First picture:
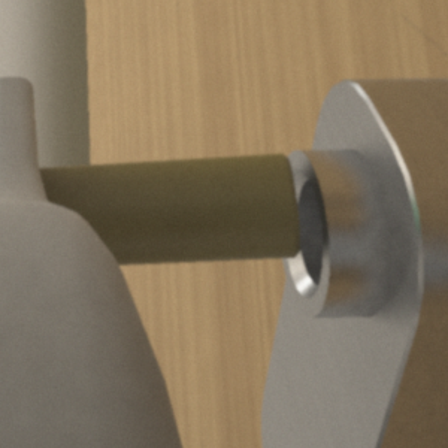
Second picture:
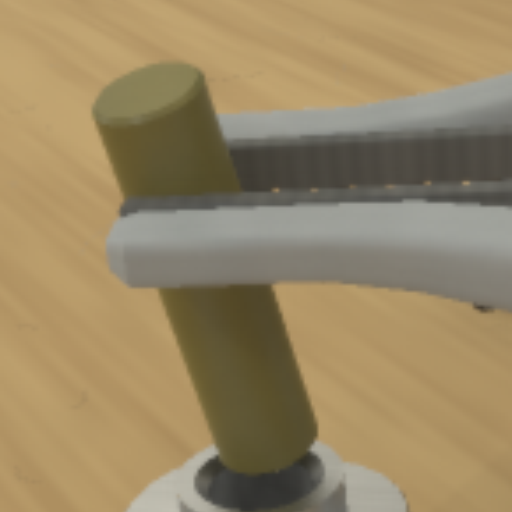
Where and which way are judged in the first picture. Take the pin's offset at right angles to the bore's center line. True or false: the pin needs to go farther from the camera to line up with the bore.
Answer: True
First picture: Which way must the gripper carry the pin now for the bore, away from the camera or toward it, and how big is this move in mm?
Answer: Away from the camera, 2.6 mm.
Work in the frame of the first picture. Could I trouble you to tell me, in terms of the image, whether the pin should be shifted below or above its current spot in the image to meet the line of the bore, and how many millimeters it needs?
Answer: Below, 2.7 mm
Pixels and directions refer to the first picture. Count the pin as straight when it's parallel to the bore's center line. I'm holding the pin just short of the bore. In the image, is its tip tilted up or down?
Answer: Up
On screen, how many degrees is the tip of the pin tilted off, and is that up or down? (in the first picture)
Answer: 2°, up
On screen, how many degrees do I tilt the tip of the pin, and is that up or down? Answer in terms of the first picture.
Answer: 2°, down
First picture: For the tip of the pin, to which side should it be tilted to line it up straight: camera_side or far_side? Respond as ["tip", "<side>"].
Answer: ["tip", "far_side"]
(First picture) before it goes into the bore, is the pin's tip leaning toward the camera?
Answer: yes
